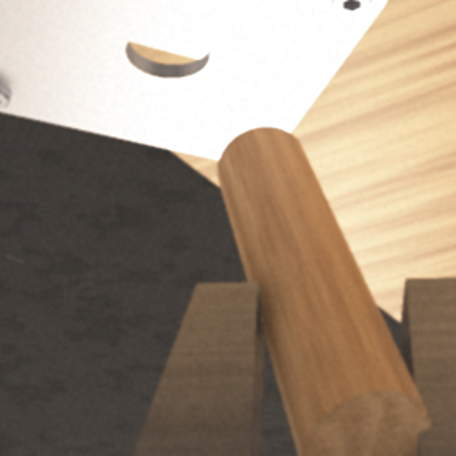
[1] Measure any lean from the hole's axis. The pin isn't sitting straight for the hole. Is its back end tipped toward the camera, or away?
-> Toward
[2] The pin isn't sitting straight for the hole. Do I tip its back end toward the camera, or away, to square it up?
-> Away
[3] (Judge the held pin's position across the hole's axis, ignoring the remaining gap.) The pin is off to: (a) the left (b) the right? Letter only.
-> b
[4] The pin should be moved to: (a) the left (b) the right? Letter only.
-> a
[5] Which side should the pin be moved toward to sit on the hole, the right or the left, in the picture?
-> left
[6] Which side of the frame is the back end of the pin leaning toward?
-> Right
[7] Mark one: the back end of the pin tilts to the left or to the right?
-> right
